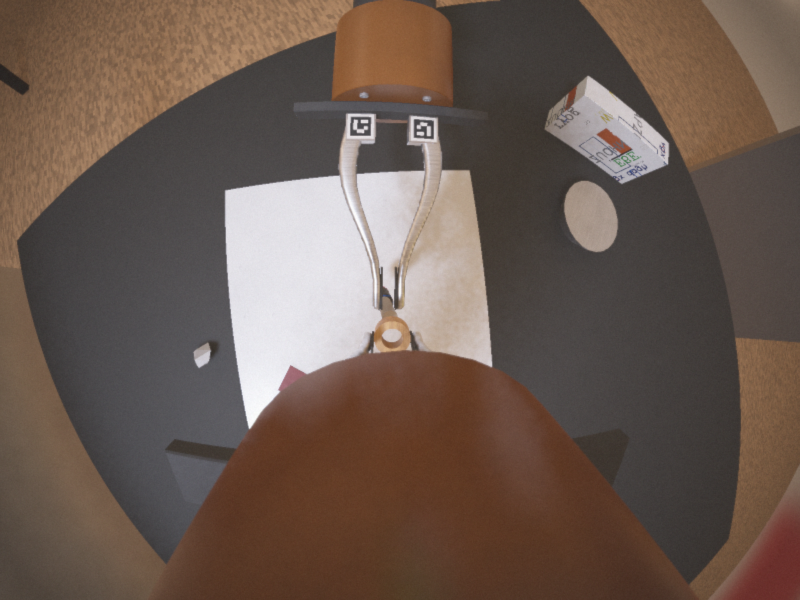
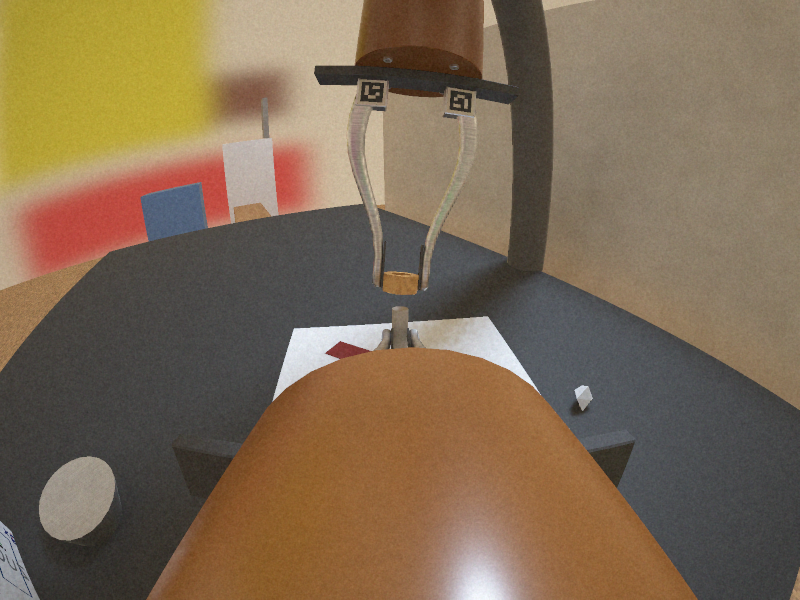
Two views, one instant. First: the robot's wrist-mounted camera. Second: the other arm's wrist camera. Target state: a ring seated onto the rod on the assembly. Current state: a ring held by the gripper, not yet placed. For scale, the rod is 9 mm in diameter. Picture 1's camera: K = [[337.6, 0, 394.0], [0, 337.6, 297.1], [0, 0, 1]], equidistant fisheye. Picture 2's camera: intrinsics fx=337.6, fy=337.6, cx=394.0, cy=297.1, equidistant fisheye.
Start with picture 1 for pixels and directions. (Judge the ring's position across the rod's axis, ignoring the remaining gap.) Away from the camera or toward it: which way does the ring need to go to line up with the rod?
toward
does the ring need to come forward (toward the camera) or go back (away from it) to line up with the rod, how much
forward, 5.8 mm
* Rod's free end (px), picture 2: (400, 308)
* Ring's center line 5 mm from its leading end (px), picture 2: (400, 282)
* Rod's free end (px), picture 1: (390, 318)
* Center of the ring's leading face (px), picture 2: (399, 291)
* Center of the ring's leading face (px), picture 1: (391, 332)
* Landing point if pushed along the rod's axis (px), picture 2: (399, 305)
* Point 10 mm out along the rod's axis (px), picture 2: (400, 290)
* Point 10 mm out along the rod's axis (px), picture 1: (392, 322)
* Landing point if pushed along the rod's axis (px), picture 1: (390, 328)
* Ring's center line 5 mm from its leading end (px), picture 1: (392, 335)
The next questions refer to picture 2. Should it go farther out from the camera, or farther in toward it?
Farther in toward the camera, 6.1 mm.
